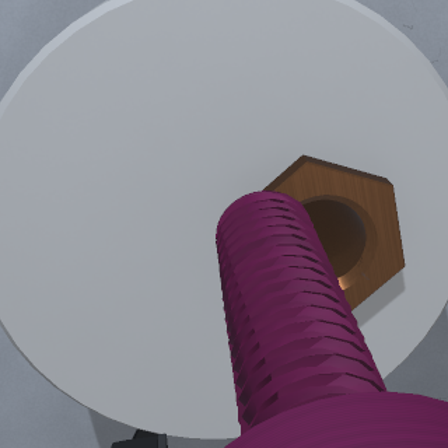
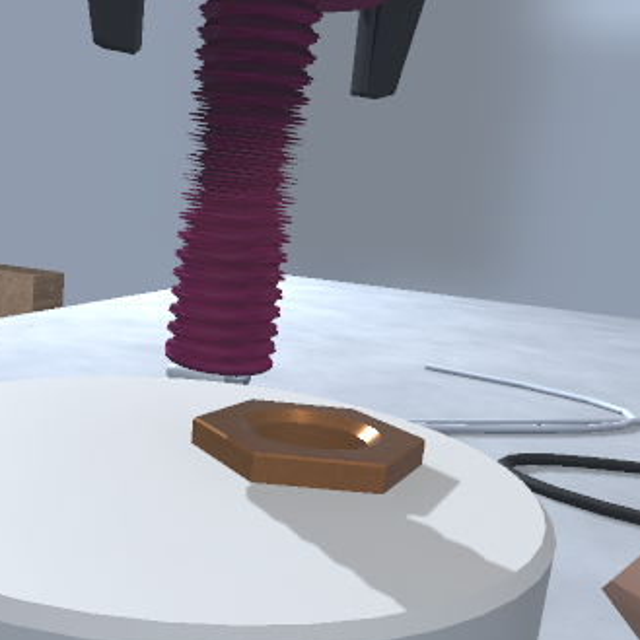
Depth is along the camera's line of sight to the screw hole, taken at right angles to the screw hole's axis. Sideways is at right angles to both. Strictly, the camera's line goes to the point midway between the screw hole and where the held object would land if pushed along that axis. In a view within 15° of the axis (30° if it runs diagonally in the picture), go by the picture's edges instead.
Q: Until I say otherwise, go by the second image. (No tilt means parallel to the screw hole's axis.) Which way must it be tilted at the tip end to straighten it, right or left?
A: right

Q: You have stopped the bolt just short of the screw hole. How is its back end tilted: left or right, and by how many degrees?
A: Right, 2°

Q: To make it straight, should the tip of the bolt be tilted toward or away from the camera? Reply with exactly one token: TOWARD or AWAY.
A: TOWARD

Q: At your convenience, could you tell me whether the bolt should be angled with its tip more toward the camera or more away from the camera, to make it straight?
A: Toward

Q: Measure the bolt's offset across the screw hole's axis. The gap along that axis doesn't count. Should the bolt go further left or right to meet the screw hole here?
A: right

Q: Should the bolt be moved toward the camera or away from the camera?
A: toward the camera

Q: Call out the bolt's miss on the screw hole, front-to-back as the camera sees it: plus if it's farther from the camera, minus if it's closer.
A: +2.9 mm

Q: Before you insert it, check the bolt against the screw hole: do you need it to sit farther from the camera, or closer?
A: Closer
